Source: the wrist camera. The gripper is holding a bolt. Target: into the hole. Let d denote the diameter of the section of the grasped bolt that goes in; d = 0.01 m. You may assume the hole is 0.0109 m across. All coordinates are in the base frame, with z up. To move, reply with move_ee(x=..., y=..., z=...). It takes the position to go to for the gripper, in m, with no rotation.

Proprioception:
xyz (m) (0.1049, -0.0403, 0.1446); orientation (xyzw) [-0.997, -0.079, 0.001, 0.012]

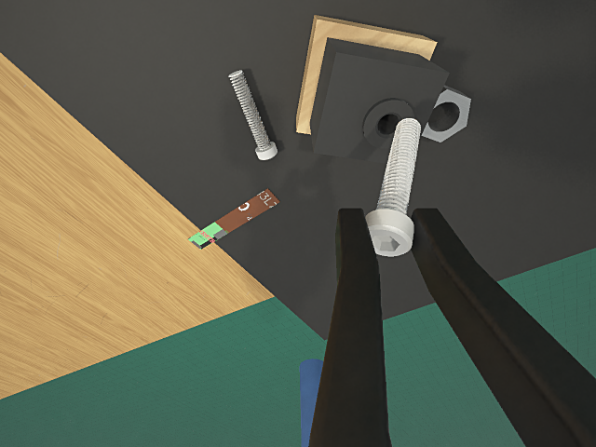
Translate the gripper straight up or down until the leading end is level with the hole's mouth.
move_ee(x=0.1049, y=-0.0403, z=0.1190)
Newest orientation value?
[-0.997, -0.079, 0.001, 0.012]
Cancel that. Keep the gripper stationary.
move_ee(x=0.1049, y=-0.0403, z=0.1446)
